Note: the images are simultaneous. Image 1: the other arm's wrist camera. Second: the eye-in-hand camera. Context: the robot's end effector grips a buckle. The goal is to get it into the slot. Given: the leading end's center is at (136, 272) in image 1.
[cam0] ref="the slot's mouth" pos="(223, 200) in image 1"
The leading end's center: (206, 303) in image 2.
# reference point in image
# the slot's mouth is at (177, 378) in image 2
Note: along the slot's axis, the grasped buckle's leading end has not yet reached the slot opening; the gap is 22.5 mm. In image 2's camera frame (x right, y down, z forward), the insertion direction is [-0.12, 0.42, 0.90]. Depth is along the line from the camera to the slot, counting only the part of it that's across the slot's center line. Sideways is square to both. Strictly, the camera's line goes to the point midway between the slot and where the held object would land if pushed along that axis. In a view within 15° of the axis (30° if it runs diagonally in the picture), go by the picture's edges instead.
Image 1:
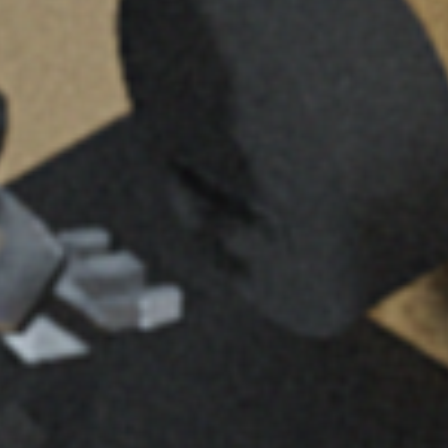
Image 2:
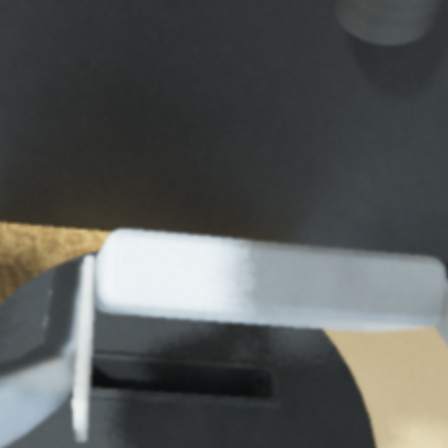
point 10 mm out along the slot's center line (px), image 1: (182, 223)
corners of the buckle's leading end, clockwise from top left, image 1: (98, 229), (180, 293), (178, 318), (97, 253)
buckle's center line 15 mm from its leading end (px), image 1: (69, 283)
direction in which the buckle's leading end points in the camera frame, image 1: [0.74, -0.07, 0.67]
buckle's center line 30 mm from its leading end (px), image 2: (272, 281)
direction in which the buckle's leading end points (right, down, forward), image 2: [-0.11, 0.07, 0.99]
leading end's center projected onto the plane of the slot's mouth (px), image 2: (177, 354)
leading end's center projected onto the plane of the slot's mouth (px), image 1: (228, 220)
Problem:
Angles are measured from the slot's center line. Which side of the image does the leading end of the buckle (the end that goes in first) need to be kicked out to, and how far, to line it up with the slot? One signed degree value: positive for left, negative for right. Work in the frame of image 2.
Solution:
-11°
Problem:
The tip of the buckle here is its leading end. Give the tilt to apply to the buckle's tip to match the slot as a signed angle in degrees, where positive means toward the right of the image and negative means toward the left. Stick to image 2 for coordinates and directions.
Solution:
+11°
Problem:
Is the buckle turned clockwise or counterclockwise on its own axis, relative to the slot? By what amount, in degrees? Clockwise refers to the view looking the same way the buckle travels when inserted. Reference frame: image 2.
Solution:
0°
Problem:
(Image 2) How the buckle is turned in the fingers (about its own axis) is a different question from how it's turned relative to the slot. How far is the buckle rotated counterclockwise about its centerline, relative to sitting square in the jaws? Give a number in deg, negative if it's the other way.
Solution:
-3
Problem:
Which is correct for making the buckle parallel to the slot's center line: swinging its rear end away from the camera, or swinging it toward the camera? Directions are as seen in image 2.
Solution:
away
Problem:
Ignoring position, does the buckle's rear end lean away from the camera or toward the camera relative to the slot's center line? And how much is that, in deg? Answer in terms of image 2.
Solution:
toward, 18°
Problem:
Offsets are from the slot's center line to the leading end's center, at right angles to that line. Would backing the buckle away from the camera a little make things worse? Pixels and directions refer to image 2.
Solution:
Yes
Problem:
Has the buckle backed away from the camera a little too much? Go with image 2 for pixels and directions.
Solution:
Yes
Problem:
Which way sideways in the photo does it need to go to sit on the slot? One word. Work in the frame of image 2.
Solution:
right
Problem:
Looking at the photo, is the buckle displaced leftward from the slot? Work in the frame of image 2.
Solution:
Yes
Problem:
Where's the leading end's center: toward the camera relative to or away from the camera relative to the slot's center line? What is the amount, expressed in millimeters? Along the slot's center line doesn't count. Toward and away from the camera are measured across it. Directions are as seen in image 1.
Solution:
away, 2.8 mm
